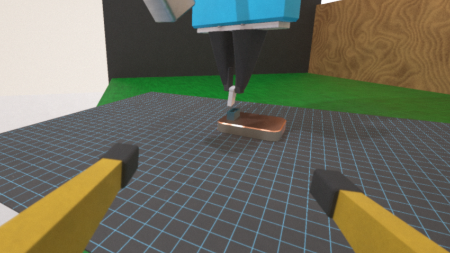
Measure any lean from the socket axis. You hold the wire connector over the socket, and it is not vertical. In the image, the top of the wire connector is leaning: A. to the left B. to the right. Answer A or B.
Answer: B
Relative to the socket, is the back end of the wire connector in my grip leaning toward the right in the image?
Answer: Yes
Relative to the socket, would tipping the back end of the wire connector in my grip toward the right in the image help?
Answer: No
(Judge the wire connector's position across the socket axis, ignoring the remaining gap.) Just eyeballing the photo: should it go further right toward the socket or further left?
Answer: It should go further right.
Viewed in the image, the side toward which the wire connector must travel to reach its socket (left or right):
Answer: Right
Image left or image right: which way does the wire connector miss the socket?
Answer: Image left
